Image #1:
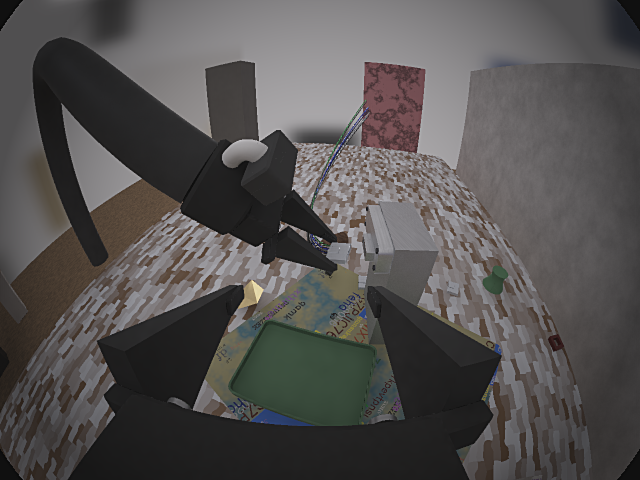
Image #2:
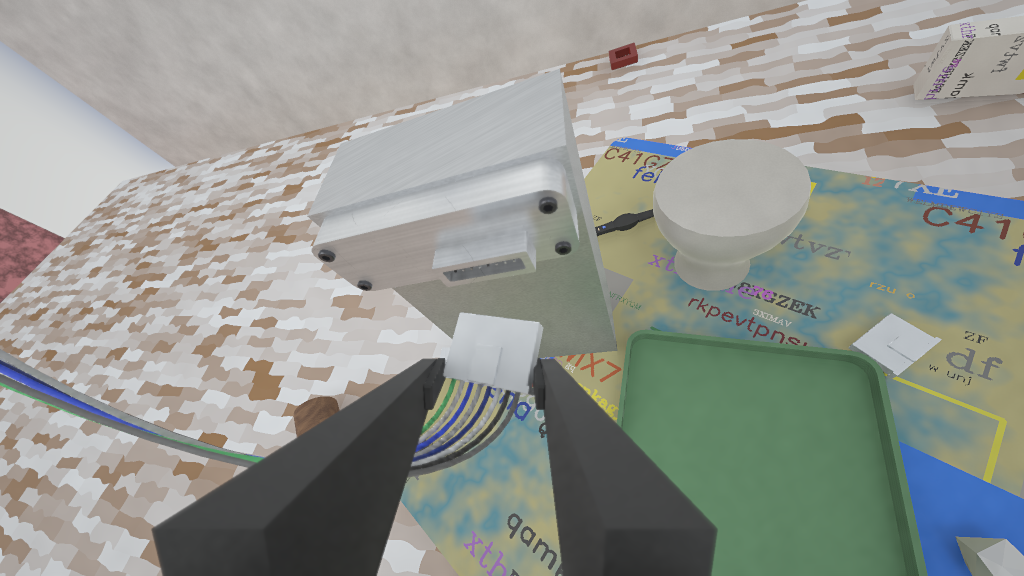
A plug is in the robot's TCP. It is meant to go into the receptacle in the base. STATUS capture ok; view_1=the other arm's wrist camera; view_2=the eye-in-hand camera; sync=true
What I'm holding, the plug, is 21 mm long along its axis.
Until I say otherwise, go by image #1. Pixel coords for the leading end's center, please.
(348, 253)
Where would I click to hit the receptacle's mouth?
(364, 246)
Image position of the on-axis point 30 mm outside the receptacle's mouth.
(334, 245)
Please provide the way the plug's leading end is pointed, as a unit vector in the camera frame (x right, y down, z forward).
[0.94, 0.06, -0.32]
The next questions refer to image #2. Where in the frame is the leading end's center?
(500, 319)
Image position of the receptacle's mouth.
(483, 270)
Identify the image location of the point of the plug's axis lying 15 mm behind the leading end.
(489, 366)
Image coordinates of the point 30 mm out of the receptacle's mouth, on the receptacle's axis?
(475, 357)
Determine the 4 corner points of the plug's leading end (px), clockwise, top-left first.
(459, 311), (539, 322), (543, 327), (466, 317)
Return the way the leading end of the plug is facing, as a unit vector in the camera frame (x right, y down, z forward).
[0.21, -0.92, 0.32]
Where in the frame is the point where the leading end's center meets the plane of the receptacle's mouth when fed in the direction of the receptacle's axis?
(502, 278)
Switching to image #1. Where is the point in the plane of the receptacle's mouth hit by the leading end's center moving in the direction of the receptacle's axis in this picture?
(363, 254)
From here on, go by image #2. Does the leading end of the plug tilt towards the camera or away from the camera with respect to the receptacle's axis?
towards
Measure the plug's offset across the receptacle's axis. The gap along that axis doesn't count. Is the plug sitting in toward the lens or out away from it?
out
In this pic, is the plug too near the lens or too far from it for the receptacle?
Too far
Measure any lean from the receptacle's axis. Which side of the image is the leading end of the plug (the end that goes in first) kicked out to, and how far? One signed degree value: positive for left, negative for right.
-9.5°
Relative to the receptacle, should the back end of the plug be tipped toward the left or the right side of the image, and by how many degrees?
Toward the right side, 9.5 degrees
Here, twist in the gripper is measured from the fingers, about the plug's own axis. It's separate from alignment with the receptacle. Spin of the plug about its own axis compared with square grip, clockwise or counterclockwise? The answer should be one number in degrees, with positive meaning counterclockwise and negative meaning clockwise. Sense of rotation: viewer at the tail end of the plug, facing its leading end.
18.7
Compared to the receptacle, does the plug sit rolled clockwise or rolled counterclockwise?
clockwise
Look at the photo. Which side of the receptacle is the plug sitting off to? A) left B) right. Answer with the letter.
B
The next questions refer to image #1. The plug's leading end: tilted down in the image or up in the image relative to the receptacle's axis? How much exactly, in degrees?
2.0° down
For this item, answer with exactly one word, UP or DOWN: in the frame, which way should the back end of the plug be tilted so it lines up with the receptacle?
DOWN
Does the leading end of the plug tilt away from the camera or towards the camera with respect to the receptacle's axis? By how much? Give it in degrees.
16.4° towards
